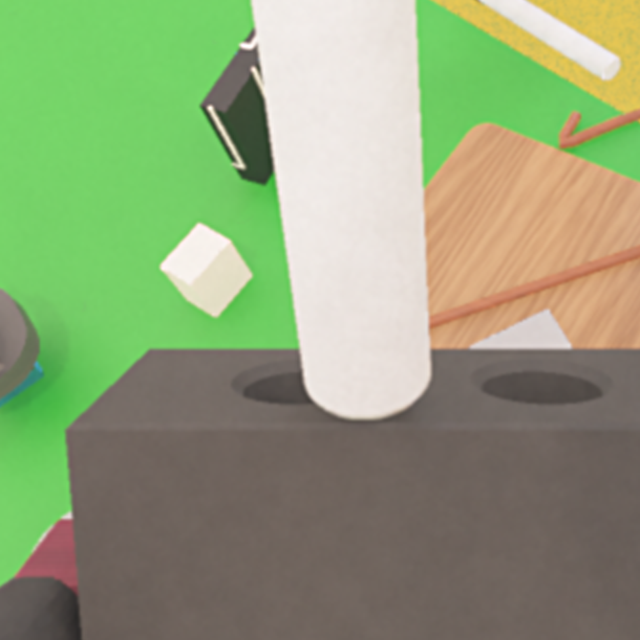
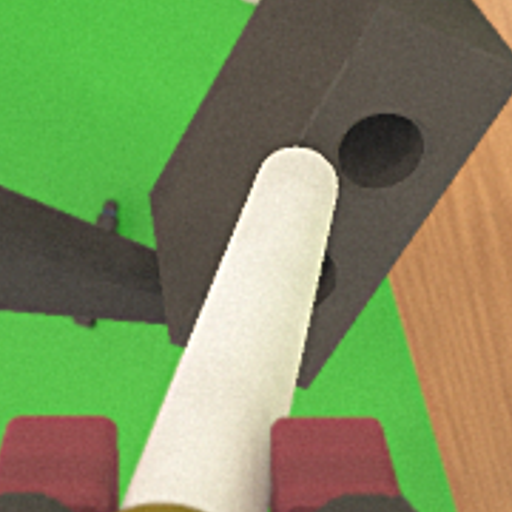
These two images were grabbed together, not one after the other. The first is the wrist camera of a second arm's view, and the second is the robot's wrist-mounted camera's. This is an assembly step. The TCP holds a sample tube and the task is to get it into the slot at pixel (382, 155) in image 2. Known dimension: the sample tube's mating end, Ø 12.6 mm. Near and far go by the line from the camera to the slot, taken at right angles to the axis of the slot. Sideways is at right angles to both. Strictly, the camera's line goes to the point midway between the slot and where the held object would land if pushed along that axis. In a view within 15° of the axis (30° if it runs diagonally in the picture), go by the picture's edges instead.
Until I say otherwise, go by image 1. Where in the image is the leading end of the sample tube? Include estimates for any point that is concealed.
(368, 381)

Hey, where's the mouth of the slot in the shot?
(303, 379)

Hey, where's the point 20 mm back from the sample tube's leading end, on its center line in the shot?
(353, 209)

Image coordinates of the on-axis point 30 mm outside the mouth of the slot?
(296, 118)

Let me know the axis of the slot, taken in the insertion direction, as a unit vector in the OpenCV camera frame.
[0.00, 0.98, 0.20]

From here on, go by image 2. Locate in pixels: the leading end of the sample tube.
(297, 183)

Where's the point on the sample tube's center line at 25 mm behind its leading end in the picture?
(278, 246)

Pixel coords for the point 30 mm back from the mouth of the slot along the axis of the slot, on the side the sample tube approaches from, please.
(436, 266)

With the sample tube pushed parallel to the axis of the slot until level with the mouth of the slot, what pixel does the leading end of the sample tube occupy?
(293, 170)

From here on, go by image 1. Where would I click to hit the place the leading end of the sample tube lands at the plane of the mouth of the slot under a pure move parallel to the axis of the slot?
(369, 417)

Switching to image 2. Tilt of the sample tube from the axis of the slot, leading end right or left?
right

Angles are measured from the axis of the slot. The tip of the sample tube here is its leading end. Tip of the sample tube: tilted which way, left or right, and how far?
11° to the right

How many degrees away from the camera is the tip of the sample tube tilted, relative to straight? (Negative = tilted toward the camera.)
17°

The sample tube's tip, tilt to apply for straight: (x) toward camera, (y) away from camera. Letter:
x
